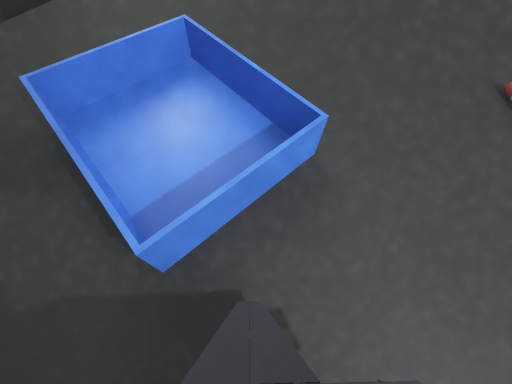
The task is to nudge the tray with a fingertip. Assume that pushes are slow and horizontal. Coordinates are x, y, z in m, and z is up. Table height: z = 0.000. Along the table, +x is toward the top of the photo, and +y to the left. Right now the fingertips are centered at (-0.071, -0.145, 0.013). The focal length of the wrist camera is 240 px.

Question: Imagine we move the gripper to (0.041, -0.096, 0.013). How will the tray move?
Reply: It slides along with almost no turn.

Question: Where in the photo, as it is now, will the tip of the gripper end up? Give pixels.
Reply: (191, 154)

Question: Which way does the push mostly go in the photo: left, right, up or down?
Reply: up

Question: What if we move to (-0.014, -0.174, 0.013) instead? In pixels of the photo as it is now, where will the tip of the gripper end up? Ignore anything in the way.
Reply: (291, 217)

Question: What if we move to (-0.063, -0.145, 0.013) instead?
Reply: (249, 290)

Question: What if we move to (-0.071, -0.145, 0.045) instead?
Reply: (249, 299)
